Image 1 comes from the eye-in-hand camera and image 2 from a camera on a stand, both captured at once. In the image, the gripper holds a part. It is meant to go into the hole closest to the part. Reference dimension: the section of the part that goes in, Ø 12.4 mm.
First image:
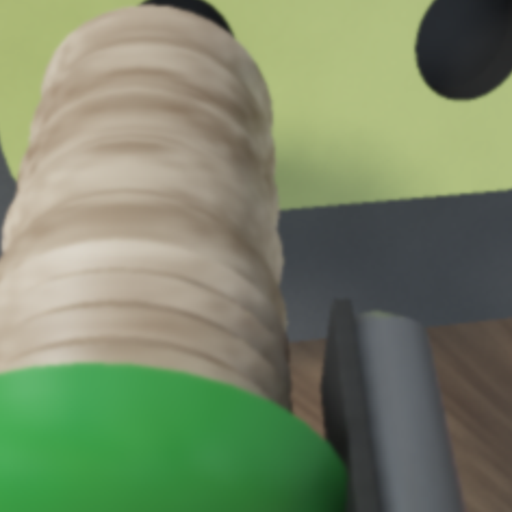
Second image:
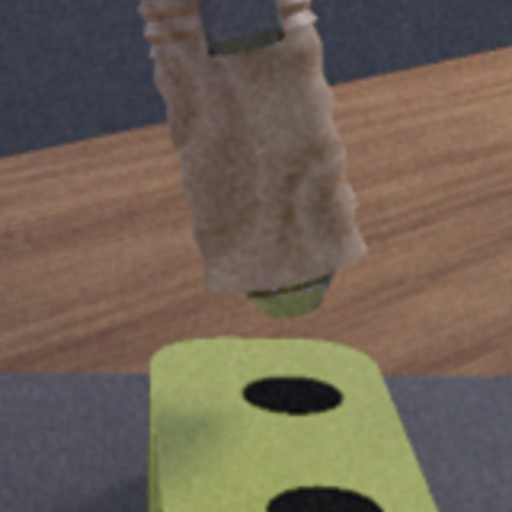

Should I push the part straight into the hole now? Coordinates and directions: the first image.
Not yet. Swing the part's tail end 7 degrees right and 15 degrees up in the image, pivoting on its tip. Move the part 2.5 mm right. Then slide it straight in.
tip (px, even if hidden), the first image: x=161, y=87
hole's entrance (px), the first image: x=177, y=59
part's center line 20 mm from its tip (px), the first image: x=150, y=208
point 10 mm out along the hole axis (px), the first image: x=185, y=83
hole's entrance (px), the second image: x=292, y=394
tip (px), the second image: x=295, y=311
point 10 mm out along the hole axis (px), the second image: x=296, y=326
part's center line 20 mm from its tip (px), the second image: x=263, y=169
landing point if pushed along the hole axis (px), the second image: x=291, y=387
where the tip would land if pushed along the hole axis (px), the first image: x=155, y=60
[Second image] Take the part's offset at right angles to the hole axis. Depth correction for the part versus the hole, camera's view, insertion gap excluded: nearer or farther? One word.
nearer
